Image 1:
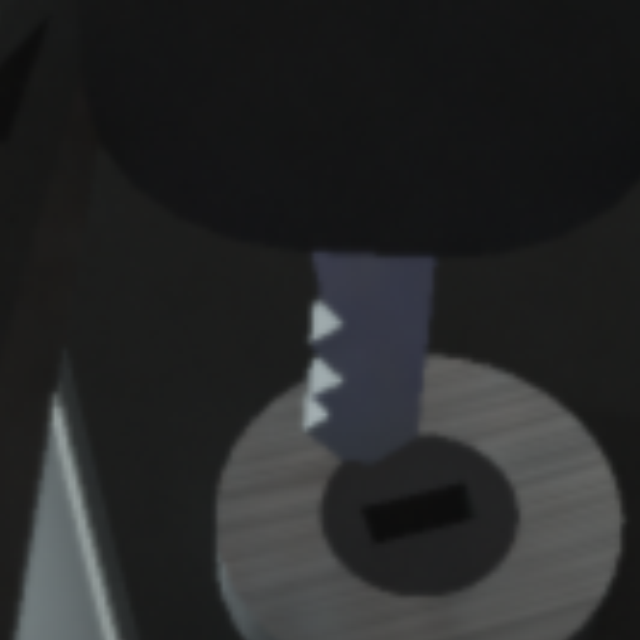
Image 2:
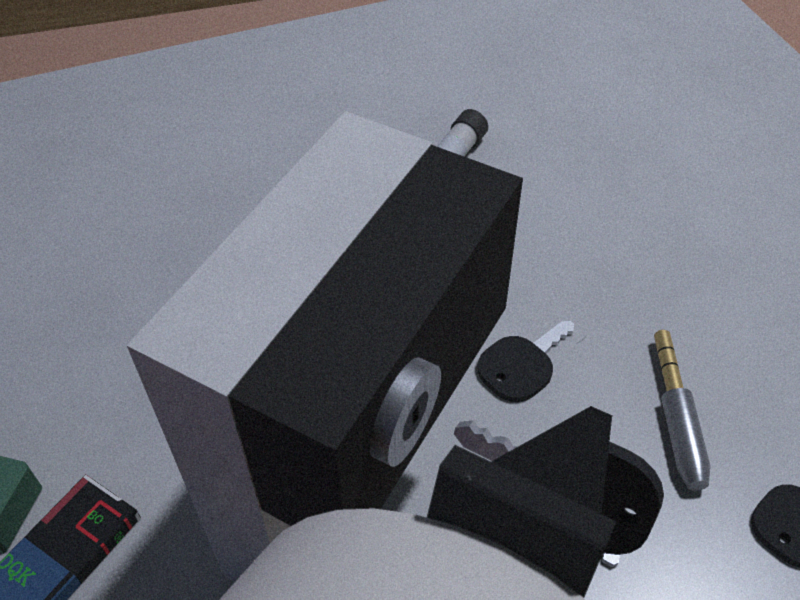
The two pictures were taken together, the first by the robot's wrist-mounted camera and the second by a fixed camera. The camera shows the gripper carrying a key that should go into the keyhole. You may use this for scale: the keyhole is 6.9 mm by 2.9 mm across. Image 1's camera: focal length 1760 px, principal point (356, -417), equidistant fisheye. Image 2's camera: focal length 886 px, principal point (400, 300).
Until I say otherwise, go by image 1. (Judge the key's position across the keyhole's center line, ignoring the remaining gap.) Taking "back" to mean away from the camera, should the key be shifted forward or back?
back
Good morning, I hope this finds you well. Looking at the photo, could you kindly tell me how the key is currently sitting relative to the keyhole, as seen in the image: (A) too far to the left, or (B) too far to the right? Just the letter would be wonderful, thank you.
A
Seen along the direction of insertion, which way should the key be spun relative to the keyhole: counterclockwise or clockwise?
It should be spun counterclockwise.
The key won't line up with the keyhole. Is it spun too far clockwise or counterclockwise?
It's spun 19° too far clockwise.
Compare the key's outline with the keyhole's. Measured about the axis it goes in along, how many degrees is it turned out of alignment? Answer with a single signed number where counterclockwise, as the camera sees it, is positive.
-19 degrees
